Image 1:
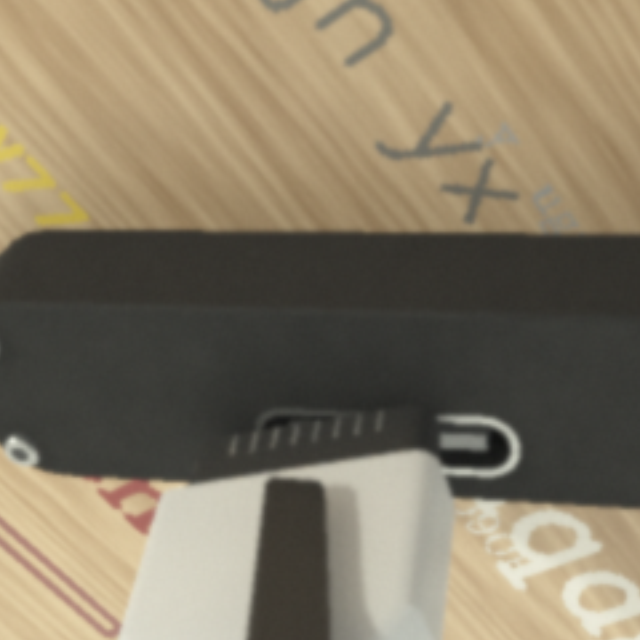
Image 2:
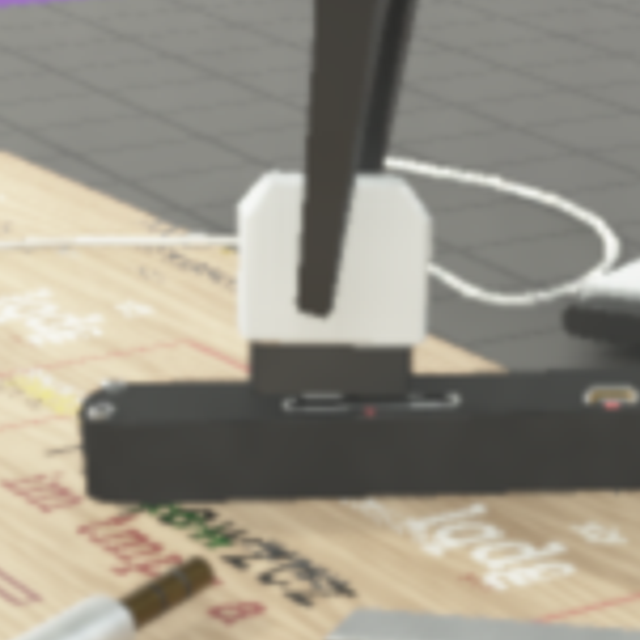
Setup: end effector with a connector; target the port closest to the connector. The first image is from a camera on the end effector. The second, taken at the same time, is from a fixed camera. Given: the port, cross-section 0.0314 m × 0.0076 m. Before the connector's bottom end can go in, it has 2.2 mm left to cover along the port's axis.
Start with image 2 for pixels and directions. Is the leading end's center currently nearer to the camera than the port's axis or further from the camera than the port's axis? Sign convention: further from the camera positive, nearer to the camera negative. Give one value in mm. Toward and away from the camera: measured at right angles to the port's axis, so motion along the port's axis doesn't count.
+1.8
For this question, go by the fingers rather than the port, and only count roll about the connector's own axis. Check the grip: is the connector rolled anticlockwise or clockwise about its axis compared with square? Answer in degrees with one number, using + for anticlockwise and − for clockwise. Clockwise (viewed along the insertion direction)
+24
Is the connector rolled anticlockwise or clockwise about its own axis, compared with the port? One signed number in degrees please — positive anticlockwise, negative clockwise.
+10
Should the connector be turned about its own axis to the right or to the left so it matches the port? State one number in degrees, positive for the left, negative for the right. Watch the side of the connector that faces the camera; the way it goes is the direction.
+10
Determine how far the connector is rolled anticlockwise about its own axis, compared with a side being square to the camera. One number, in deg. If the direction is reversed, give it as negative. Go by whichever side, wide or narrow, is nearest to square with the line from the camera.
+7
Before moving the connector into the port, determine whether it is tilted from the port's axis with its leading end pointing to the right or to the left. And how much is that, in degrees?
left, 6 degrees
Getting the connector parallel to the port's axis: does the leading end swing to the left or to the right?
right
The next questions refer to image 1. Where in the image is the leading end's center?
(317, 443)
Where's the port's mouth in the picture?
(384, 442)
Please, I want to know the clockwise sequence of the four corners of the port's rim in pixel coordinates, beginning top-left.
(258, 413), (509, 424), (512, 471), (268, 459)
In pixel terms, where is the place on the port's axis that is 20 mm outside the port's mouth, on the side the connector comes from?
(349, 558)
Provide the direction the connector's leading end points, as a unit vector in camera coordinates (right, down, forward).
[0.13, -0.74, 0.66]
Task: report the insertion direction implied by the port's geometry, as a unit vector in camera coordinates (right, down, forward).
[0.23, -0.74, 0.64]
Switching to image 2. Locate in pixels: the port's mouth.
(371, 402)
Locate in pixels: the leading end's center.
(329, 390)
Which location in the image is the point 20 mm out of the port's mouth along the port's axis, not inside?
(364, 298)
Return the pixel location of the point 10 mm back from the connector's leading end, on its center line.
(331, 338)
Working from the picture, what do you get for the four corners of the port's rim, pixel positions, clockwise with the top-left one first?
(290, 399), (454, 394), (453, 405), (287, 410)
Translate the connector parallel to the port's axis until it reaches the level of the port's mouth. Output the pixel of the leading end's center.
(330, 401)
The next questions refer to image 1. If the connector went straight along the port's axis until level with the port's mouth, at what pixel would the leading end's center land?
(321, 431)
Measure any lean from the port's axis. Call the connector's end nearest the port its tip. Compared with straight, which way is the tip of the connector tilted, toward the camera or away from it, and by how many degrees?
Away from the camera, 2°
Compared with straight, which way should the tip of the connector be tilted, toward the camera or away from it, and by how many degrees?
Toward the camera, 2°
